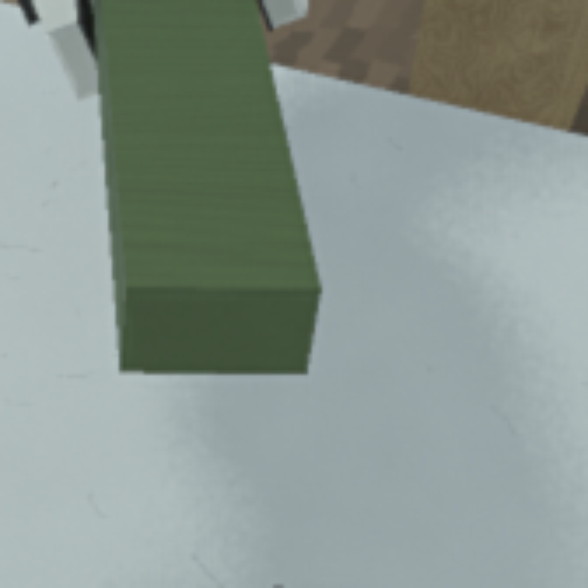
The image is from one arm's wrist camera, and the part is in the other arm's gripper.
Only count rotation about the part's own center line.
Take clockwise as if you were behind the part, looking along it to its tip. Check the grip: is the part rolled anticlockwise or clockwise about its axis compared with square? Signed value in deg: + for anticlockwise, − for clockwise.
24

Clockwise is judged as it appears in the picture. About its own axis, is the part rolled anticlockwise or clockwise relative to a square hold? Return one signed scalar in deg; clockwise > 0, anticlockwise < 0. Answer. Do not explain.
24

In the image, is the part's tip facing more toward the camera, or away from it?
Toward
